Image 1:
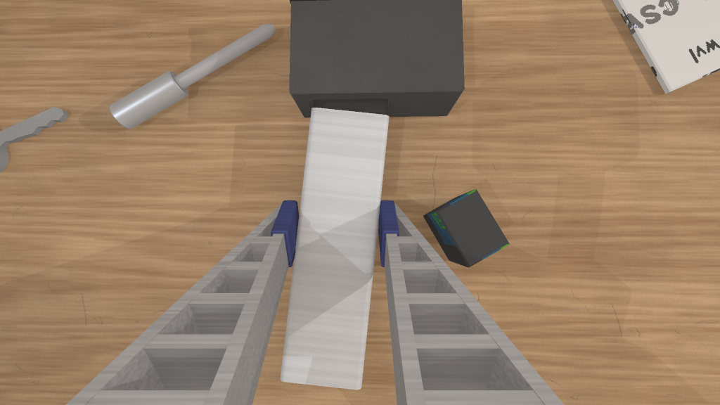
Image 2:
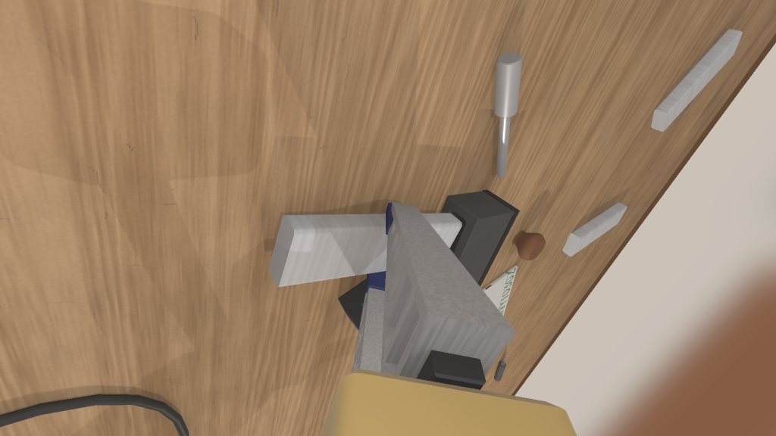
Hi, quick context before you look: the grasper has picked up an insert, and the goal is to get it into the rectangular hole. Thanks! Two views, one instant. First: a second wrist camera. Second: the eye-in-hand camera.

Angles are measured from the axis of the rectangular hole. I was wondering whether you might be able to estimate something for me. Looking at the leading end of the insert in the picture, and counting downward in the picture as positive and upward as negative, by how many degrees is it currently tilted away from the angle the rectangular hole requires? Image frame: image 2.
+6°

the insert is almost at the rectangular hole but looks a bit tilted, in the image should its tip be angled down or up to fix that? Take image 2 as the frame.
its tip should be angled up.

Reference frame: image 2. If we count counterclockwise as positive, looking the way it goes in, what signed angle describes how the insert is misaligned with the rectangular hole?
-2°

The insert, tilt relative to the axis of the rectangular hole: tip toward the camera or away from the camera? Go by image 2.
Away
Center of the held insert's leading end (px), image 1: [350, 116]
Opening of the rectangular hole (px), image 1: [350, 106]
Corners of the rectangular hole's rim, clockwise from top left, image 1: [308, 100], [389, 99], [387, 111], [314, 112]
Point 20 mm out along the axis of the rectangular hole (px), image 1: [349, 157]
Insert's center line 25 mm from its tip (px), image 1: [343, 180]
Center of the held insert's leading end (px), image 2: [444, 238]
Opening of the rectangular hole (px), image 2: [449, 236]
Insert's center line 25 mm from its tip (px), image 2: [413, 240]
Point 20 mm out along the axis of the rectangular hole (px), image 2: [425, 242]
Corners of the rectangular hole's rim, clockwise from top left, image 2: [450, 209], [466, 221], [448, 263], [434, 250]
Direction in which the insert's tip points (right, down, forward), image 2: [0.76, -0.02, 0.65]
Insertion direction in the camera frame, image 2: [0.78, -0.12, 0.62]
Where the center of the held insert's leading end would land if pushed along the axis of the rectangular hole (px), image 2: [449, 237]
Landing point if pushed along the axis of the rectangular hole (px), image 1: [350, 106]
